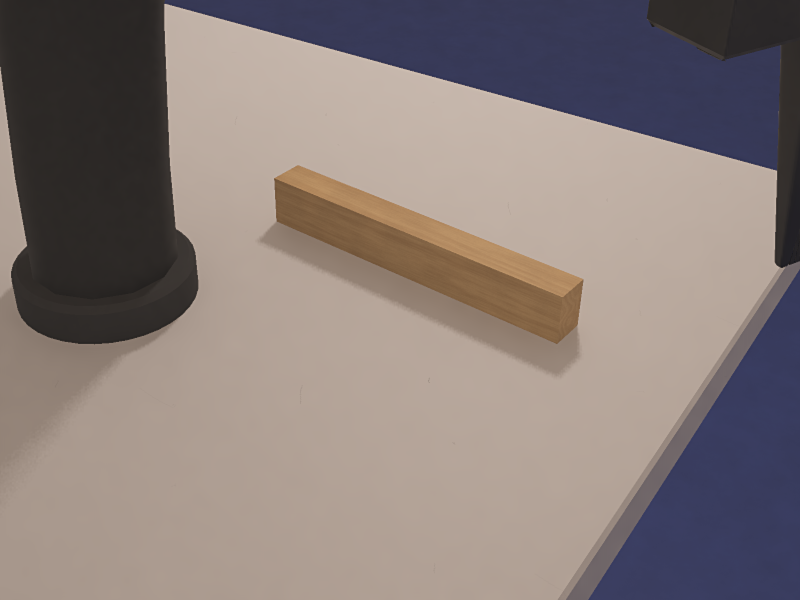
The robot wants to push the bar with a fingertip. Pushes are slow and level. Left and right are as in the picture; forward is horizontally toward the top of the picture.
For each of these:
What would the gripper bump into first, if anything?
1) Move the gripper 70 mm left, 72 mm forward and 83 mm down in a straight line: The bar
